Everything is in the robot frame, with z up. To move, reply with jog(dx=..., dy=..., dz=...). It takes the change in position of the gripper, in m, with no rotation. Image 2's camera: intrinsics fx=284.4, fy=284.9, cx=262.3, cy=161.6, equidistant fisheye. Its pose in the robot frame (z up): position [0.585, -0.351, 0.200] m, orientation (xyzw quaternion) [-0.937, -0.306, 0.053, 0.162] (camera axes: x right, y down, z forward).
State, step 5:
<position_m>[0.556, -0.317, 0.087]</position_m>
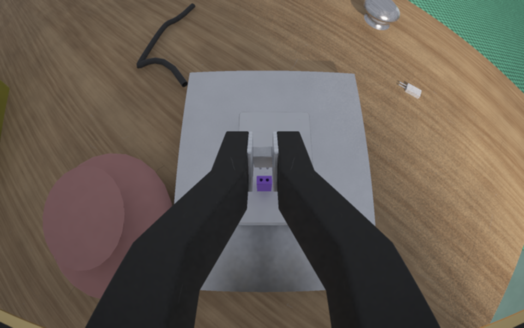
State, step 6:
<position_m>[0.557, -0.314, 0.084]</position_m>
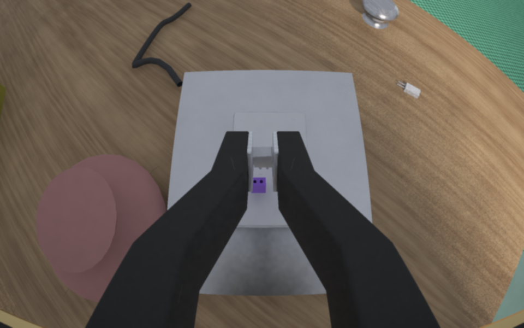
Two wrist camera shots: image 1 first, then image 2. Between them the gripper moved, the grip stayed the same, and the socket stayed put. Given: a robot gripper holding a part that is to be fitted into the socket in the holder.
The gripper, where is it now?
[0.557, -0.314, 0.084]

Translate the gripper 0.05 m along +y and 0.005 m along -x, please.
jog(dx=-0.005, dy=0.050, dz=0.000)

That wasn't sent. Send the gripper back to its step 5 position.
jog(dx=-0.001, dy=-0.003, dz=0.003)
